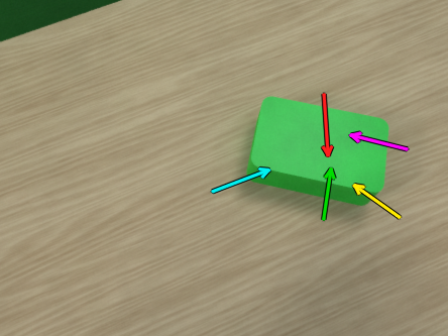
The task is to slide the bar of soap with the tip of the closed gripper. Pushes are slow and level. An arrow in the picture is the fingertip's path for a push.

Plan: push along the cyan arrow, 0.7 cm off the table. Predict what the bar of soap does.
It slides along with almost no turn.
